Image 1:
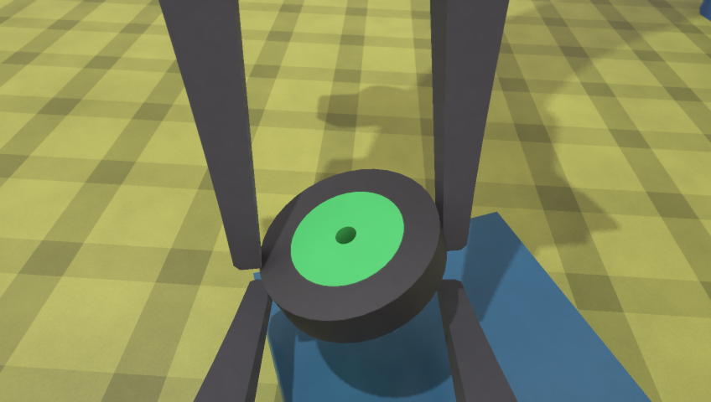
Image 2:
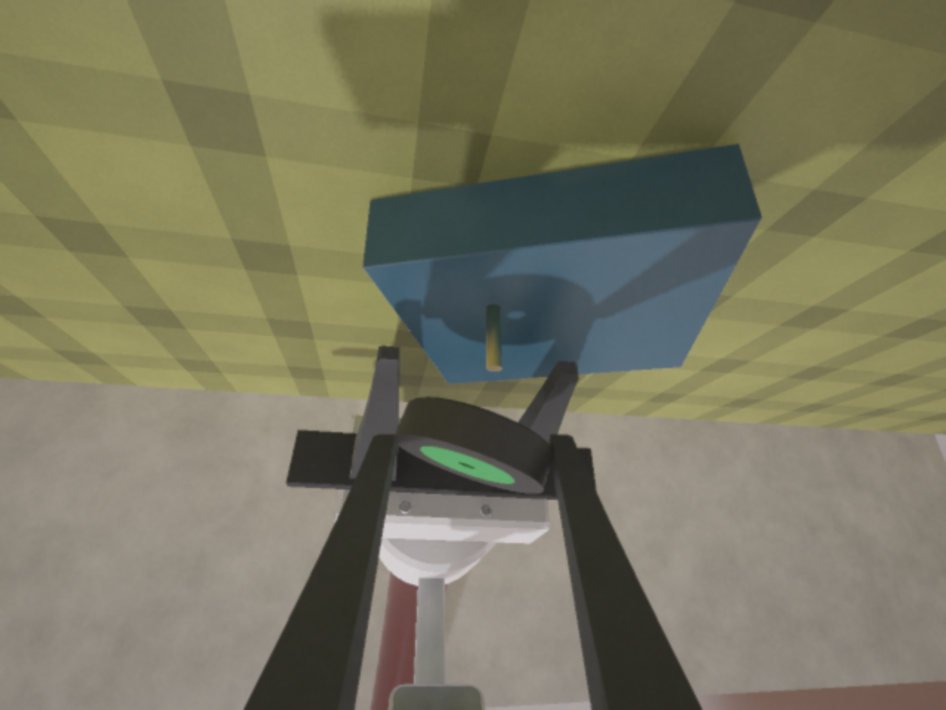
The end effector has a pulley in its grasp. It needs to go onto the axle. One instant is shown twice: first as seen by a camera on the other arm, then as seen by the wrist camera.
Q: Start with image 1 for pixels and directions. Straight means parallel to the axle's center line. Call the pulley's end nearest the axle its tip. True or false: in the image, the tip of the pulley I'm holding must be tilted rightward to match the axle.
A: False
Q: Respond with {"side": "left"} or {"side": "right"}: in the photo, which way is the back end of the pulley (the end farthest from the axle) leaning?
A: {"side": "left"}
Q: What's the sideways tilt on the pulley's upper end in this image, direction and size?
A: Left, 18°
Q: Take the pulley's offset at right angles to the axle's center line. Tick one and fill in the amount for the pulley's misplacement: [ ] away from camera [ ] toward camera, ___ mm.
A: Toward camera, 7 mm
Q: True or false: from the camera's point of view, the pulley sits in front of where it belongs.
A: True
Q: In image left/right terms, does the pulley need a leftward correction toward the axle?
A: No
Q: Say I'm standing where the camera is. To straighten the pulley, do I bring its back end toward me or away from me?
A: Away
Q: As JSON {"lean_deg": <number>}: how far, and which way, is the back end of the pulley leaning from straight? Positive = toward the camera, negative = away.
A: {"lean_deg": 4}
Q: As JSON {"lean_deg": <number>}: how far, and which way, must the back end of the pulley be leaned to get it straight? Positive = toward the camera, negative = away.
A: {"lean_deg": -4}
